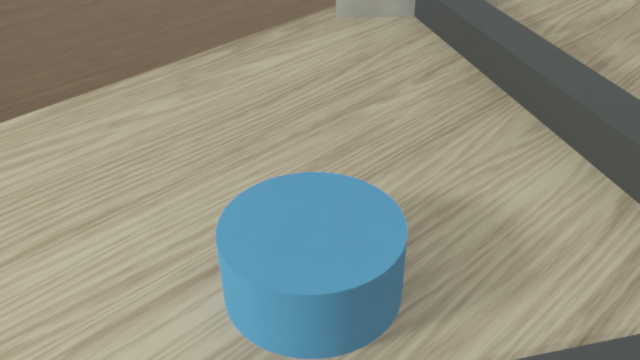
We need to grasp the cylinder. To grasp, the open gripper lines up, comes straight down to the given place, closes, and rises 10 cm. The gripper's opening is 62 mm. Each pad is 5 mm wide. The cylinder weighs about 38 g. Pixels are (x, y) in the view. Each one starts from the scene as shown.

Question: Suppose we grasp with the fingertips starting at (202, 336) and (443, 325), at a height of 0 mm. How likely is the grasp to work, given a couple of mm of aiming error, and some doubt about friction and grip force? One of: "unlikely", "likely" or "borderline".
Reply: borderline

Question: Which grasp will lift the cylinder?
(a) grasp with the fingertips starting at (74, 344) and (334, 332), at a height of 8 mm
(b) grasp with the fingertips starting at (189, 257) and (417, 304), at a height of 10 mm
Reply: (b)

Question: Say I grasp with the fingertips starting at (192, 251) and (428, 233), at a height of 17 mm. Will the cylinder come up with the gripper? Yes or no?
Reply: Yes

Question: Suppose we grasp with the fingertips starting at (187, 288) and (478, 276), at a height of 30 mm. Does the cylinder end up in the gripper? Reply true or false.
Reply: false

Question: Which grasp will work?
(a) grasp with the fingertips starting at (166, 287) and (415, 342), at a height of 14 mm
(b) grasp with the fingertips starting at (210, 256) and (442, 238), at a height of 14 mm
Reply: (b)

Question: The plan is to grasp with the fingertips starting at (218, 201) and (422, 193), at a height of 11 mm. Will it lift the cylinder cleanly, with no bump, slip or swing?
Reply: No.
